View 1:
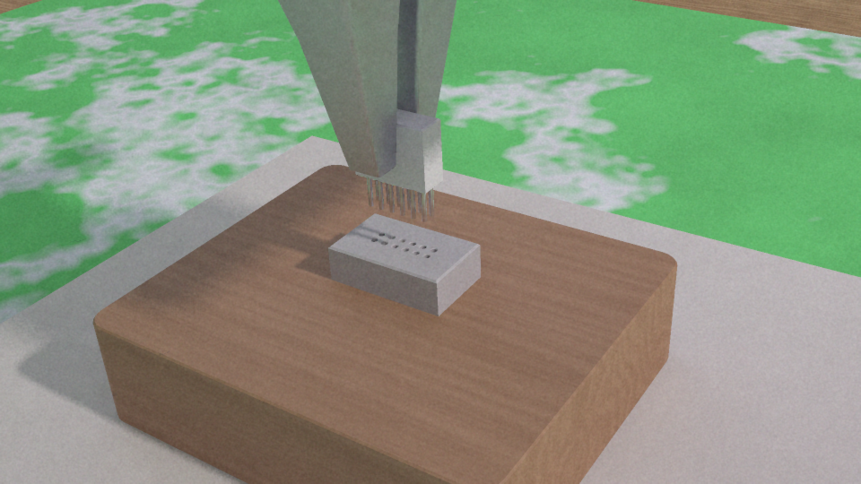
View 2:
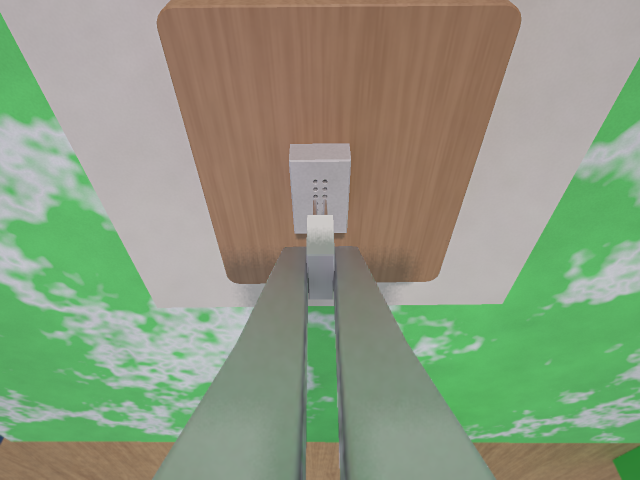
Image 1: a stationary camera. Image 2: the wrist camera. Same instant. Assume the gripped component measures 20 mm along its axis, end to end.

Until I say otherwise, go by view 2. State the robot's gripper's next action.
It's lined up and straight, so guide it straight in.
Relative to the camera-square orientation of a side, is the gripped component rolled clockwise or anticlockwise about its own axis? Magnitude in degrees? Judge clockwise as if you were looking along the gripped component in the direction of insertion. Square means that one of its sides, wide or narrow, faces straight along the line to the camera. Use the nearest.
0 degrees
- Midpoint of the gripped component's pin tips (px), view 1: (401, 210)
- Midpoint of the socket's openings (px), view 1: (403, 244)
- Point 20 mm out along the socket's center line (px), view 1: (397, 155)
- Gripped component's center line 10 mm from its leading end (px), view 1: (398, 164)
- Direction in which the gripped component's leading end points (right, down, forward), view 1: [0.05, 0.85, 0.52]
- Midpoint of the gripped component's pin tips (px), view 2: (320, 219)
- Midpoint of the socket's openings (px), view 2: (320, 200)
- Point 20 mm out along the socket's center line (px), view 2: (320, 253)
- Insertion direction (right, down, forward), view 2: [-0.01, -0.72, 0.69]
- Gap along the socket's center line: 7.9 mm
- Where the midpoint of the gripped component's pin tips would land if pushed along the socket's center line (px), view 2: (320, 200)
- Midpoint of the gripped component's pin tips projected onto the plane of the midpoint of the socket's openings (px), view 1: (403, 244)
